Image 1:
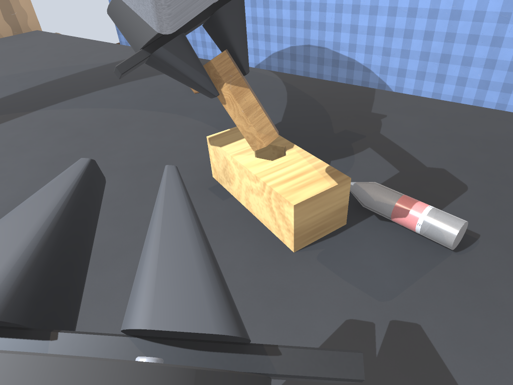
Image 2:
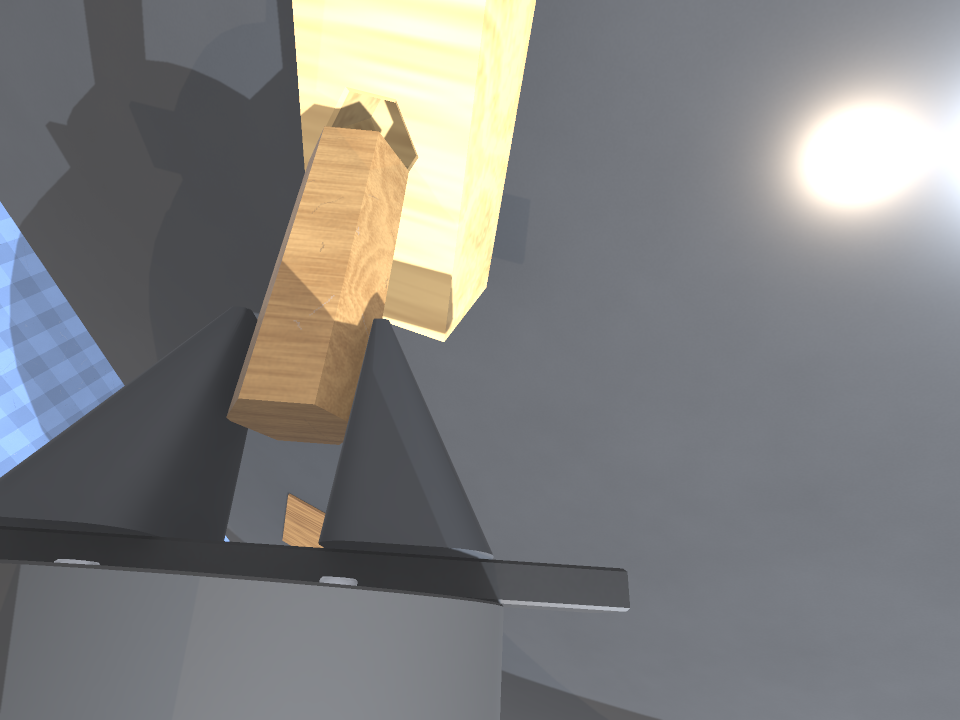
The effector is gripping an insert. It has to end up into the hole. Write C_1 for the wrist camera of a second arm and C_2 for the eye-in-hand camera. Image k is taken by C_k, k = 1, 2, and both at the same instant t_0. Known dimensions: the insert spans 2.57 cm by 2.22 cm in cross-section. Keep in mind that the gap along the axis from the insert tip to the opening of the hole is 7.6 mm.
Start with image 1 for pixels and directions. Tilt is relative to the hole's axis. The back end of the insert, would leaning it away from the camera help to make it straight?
No
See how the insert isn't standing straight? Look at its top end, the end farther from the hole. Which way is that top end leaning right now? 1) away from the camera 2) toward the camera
1
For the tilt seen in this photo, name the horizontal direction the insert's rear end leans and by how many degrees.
Left, 29°
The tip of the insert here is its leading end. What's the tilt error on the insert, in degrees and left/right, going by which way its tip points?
29° right
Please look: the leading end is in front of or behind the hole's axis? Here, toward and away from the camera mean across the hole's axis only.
behind
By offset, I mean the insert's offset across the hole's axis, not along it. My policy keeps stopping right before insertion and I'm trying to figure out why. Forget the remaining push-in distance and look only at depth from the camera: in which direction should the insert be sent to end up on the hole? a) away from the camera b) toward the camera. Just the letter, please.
b
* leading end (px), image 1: (266, 141)
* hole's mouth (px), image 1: (270, 151)
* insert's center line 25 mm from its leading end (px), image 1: (248, 113)
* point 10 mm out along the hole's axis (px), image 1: (270, 139)
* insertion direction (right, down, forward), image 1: [0.06, 0.81, 0.58]
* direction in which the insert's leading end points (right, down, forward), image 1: [0.54, 0.77, 0.35]
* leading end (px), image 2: (358, 166)
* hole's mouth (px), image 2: (370, 144)
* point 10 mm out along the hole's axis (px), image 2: (349, 152)
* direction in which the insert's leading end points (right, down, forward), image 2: [0.06, -0.88, 0.48]
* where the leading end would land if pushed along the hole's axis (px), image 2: (374, 159)
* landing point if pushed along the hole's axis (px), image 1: (266, 150)
